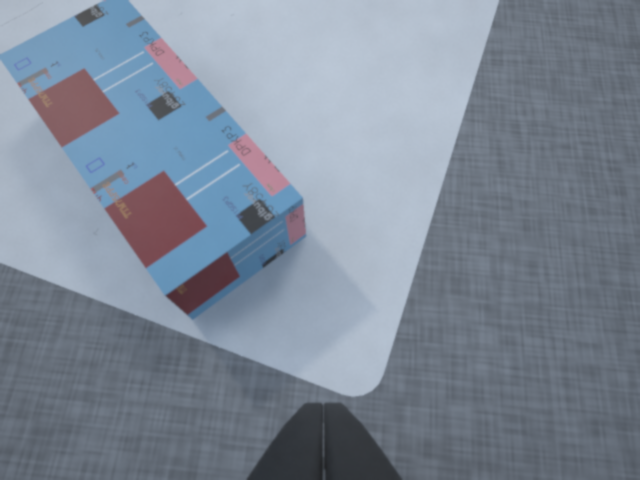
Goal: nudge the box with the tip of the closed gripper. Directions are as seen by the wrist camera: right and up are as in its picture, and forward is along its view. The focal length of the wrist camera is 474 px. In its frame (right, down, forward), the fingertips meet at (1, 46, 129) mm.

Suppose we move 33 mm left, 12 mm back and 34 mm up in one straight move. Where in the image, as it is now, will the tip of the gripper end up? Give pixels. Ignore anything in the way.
(190, 287)

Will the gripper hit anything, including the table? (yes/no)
no
